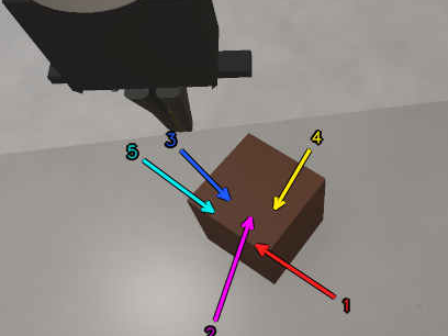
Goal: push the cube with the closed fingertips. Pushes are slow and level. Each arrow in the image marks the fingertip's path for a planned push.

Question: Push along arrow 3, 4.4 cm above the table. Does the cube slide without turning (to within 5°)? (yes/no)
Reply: no
